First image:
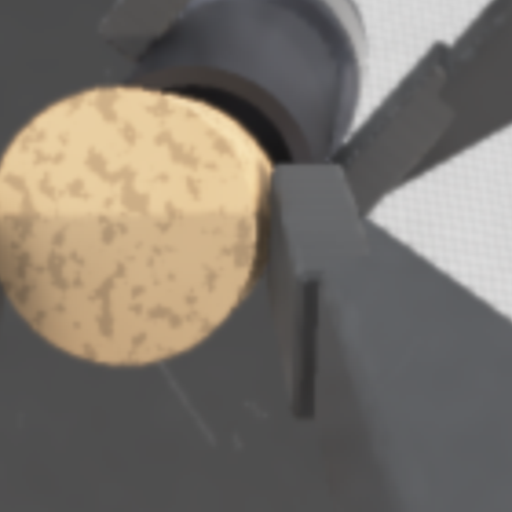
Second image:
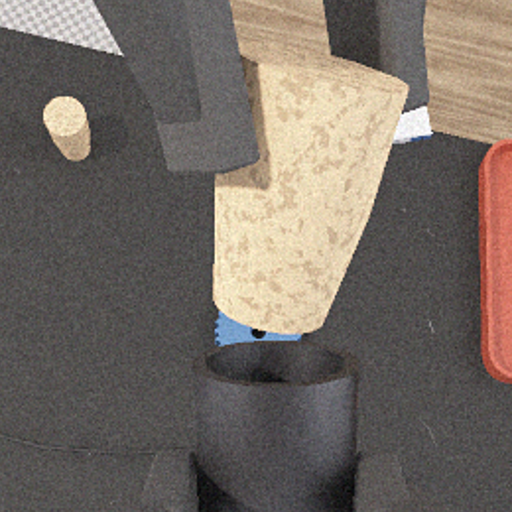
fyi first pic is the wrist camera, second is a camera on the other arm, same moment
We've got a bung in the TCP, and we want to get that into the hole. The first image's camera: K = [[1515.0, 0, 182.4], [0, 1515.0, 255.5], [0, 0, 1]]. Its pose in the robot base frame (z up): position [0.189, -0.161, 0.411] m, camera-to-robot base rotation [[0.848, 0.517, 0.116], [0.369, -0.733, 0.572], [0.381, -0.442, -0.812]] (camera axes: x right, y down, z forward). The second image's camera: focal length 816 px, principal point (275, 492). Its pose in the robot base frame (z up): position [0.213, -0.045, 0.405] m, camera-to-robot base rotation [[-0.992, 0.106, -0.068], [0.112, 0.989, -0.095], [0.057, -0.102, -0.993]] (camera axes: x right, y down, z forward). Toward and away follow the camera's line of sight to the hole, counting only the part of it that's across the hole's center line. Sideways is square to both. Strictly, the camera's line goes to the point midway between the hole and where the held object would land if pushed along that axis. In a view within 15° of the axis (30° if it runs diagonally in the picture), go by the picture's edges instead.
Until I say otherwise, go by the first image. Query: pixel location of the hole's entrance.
(197, 181)
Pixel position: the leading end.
(199, 202)
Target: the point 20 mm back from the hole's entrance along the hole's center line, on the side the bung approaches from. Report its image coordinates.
(156, 258)
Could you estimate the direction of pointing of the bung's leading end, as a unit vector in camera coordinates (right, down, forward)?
[0.21, -0.10, 0.97]
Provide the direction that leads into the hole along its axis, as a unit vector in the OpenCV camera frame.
[0.18, -0.37, 0.91]
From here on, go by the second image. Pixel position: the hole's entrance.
(275, 361)
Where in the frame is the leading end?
(269, 307)
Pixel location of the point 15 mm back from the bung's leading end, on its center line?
(293, 191)
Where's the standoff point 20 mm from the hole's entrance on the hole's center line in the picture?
(275, 206)
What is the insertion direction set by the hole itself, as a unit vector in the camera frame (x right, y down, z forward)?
[0.00, 0.91, 0.42]
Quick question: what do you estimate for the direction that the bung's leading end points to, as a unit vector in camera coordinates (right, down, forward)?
[-0.20, 0.79, 0.58]
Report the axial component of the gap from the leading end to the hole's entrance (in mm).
8
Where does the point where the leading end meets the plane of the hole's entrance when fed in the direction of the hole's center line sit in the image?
(269, 364)
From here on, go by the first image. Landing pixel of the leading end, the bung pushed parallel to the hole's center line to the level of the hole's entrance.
(213, 175)
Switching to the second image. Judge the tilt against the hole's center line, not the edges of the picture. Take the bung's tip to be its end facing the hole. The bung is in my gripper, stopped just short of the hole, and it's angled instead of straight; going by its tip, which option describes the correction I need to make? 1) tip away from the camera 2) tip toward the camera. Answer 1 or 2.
2
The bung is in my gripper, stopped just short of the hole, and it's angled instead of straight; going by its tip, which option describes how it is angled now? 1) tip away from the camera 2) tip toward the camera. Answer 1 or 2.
1
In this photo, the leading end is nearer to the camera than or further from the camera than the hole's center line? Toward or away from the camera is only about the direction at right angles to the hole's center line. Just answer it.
nearer
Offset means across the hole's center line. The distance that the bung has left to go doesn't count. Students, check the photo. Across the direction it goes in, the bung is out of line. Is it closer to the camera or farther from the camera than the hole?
Closer
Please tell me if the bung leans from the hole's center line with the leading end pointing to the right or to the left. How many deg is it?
11 degrees left
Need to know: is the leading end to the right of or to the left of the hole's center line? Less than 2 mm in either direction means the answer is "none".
none
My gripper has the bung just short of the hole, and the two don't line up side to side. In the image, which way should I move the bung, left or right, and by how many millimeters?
Right, 1 mm
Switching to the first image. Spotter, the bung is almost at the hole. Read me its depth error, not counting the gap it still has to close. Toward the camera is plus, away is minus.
+1 mm
